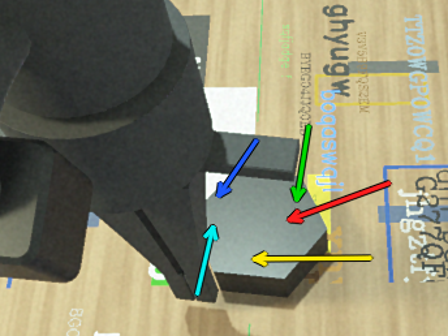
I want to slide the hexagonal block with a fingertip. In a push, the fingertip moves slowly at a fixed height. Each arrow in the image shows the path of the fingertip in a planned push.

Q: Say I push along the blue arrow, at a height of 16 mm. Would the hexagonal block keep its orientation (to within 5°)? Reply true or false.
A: false
